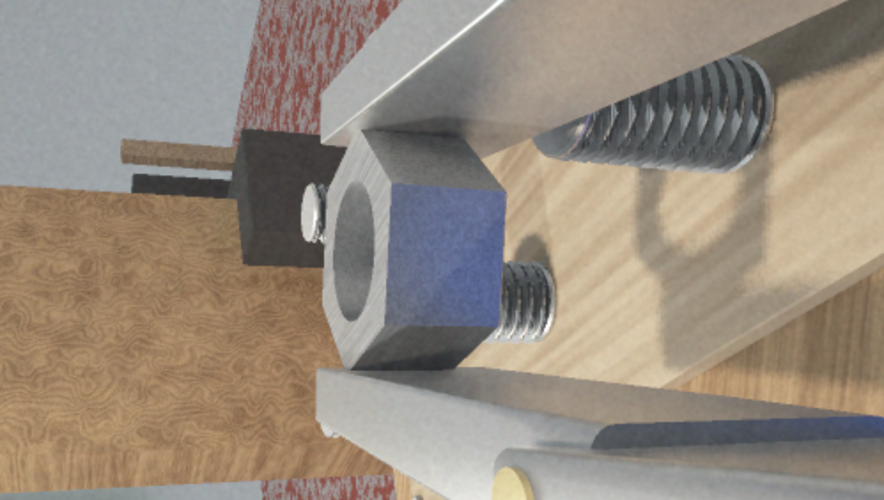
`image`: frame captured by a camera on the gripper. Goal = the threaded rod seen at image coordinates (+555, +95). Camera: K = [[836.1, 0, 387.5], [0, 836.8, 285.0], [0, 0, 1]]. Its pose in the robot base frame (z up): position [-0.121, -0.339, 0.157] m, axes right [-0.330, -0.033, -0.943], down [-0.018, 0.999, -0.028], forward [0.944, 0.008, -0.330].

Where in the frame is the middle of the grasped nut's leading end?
[457, 255]
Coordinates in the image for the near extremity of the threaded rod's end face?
[587, 92]
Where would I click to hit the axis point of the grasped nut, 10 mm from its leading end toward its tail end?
[381, 252]
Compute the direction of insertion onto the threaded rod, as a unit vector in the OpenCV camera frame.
[0.94, 0.03, 0.33]
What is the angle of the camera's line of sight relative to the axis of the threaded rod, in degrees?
60.6 deg
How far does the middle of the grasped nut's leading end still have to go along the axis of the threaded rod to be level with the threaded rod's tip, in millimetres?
10.9 mm
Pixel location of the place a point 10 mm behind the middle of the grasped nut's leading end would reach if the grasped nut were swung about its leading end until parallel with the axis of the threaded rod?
[381, 252]
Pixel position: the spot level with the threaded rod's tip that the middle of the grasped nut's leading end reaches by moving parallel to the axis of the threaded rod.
[535, 259]
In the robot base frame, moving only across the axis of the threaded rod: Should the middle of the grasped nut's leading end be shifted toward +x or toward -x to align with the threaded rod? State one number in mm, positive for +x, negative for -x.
-3.7
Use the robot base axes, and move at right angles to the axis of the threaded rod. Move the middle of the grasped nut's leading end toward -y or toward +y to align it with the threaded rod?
-y
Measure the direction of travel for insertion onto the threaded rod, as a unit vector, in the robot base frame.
[0.00, 0.00, -1.00]
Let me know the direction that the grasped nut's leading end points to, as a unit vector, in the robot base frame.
[0.00, 0.00, -1.00]
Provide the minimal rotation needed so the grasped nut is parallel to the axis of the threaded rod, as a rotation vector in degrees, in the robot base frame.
[0, 0, 0]
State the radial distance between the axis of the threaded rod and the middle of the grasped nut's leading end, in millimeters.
20.6 mm
